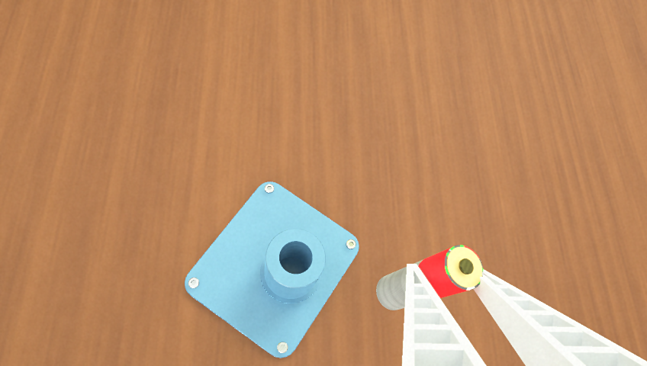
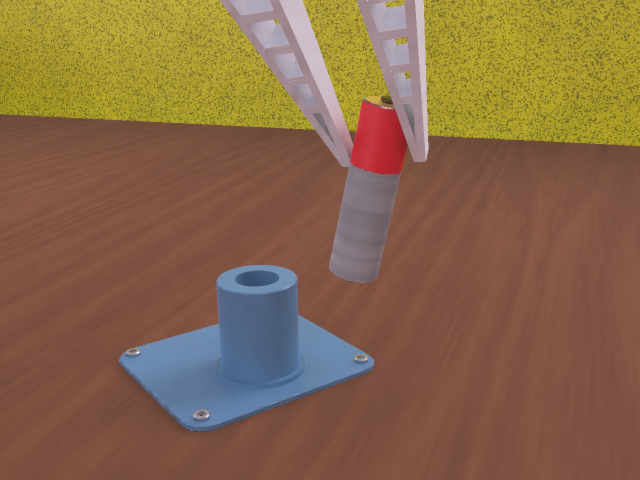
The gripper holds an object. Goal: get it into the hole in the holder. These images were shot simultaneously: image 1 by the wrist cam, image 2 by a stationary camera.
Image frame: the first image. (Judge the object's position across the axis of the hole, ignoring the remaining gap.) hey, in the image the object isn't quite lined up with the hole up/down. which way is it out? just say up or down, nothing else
down

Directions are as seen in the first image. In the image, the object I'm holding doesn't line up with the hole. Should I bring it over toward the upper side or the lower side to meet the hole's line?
upper

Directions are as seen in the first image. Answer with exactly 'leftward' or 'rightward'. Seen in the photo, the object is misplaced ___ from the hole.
rightward

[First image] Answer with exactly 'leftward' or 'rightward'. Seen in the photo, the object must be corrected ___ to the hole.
leftward

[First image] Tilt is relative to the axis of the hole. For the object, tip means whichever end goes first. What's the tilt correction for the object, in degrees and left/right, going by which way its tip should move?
11.6° right
